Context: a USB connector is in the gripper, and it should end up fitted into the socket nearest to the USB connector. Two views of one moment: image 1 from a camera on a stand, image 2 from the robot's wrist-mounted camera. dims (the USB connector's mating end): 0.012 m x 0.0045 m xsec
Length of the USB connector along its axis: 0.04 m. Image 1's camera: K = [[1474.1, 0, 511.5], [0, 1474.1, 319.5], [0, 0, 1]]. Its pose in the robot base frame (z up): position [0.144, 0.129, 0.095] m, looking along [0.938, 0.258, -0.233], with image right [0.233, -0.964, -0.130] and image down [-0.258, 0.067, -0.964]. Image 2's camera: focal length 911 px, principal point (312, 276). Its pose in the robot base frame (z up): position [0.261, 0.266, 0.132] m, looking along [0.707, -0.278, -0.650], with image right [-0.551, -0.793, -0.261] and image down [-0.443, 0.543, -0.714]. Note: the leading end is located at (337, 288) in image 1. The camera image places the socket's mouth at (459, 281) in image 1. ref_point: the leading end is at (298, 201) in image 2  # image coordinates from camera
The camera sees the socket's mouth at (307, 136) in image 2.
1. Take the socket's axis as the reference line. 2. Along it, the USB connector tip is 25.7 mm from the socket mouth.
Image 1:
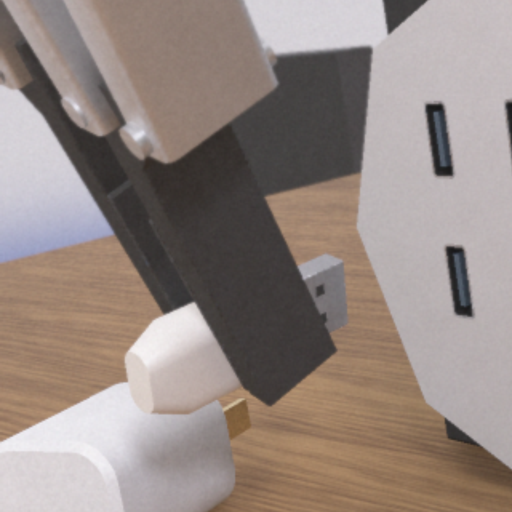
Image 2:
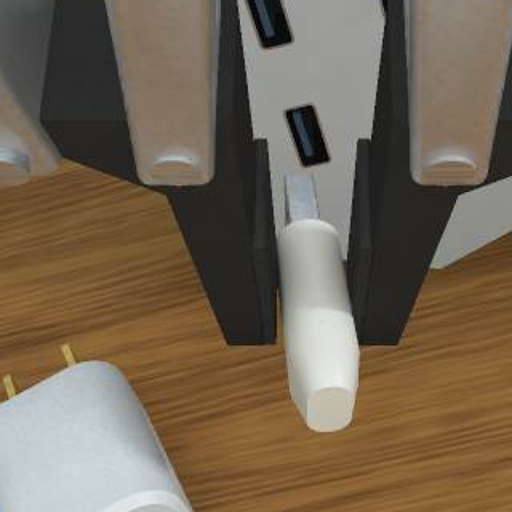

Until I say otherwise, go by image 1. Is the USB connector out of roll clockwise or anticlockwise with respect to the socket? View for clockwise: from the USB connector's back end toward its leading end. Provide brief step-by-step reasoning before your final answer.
Across its leading end, its midline runs from (335, 256) to (340, 320)
Matched to the socket, that would run from (328, 254) to (346, 321)
So it's rolled about 15° clockwise
=> clockwise

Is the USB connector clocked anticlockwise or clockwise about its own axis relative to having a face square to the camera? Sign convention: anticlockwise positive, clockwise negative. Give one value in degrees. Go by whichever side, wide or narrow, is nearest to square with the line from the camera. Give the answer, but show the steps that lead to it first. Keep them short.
Across its leading end, its midline runs from (335, 256) to (340, 320)
Square to the camera, that would run from (322, 256) to (353, 320)
So it's rolled about 34° clockwise
=> -34

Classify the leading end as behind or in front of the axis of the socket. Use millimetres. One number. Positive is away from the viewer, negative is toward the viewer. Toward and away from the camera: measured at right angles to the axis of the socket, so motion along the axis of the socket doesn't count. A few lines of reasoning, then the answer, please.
Image 1: leading end at (337, 288), socket at (459, 281)
Image 2: leading end at (298, 201), socket at (307, 136)
Let g be the gap along the axis, d the offset away from image 1's camera, and s the offset downward in image 1
s ≈ -4.9 mm
In image 1 it looks 19.8 mm out along the axis: 0.8 g + 0.6 d + 0.01 s = 19.8
In image 2 it looks -1.5 mm across the axis (right is positive): -0.87 d + 0.49 s = -1.5
Solving: g = 25.6 mm, d = -1.0 mm
=> -1.0

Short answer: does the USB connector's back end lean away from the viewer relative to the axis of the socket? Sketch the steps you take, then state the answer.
If it were straight, the USB connector would be seen about 57° from end-on
It's seen about 55° from end-on
Its back end leans 57 - 55 = 2° toward the viewer, so its leading end points away from the viewer
=> no

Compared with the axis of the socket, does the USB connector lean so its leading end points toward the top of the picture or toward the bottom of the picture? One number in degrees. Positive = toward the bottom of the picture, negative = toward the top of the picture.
-7

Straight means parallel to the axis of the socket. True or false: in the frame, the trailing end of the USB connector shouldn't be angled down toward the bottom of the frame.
True

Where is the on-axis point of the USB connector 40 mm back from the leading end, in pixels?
(139, 382)

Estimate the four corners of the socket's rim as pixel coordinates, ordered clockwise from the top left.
(445, 245), (464, 247), (473, 317), (455, 314)

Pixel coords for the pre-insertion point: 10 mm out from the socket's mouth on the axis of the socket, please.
(415, 294)

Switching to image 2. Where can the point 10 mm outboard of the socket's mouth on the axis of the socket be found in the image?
(307, 168)

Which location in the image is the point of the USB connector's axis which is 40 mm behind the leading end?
(329, 409)

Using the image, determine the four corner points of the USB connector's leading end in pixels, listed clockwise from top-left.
(283, 174), (312, 172), (312, 227), (285, 229)

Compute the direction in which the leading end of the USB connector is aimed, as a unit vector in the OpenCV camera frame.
[-0.11, -0.73, 0.67]

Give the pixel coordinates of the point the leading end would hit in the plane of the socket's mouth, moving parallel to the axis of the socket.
(299, 114)

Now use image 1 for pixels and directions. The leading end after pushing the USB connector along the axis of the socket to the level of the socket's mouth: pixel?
(455, 254)

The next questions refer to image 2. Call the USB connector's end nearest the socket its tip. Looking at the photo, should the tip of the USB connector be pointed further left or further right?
It should be pointed further right.

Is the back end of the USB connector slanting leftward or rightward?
It slants rightward.
